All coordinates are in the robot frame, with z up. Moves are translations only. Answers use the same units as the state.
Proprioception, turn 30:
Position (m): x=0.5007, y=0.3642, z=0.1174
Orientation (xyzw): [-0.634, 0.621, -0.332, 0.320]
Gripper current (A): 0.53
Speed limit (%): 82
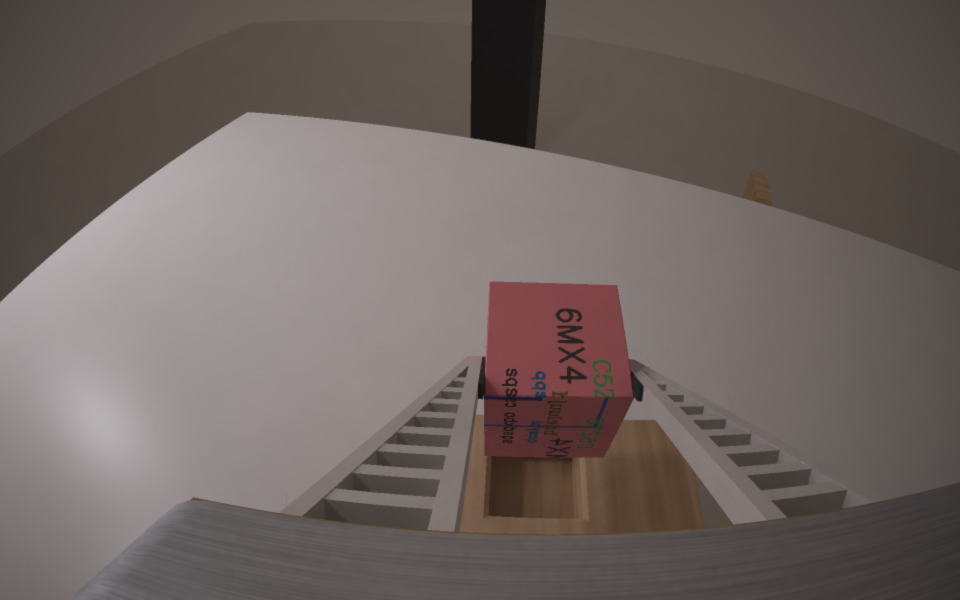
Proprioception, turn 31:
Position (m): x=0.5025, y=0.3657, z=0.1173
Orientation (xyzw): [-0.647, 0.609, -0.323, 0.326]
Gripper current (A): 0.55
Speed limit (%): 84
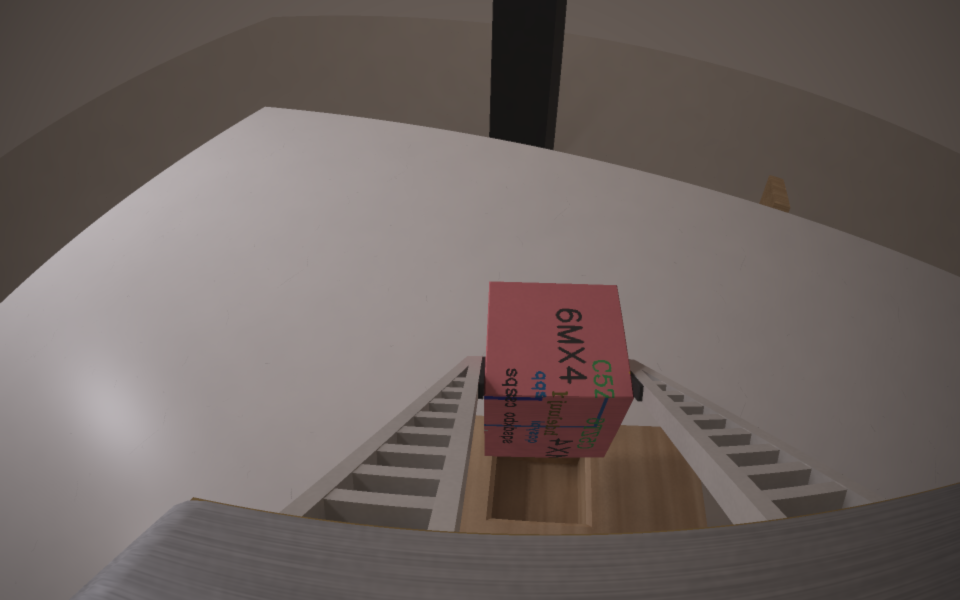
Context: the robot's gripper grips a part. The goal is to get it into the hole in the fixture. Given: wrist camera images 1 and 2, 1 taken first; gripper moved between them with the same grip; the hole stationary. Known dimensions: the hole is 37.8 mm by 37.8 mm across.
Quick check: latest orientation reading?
[-0.647, 0.609, -0.323, 0.326]
